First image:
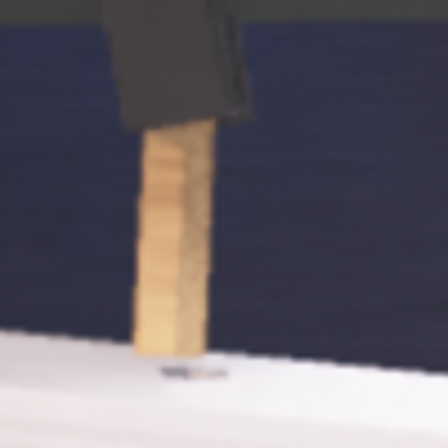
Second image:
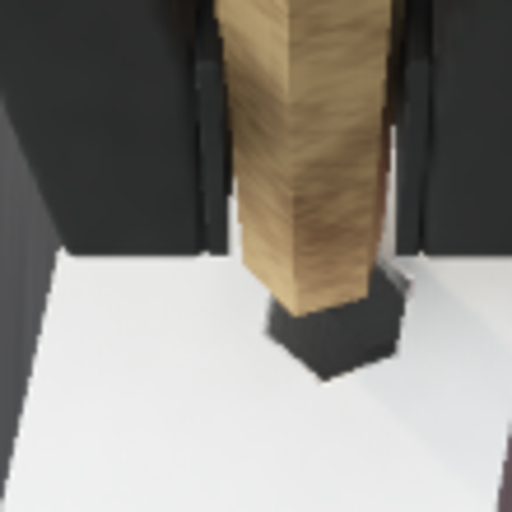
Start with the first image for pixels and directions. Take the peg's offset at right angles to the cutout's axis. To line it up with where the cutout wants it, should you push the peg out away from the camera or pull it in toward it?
Push out

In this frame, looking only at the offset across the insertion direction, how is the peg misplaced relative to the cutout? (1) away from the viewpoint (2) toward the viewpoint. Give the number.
2

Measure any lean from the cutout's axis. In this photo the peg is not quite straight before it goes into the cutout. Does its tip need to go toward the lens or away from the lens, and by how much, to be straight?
Away from the lens, 10.9°

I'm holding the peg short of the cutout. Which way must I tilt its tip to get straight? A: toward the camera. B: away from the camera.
B

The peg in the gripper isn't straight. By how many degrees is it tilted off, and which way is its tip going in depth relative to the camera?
10.9°, tip toward the camera

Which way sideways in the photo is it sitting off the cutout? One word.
left
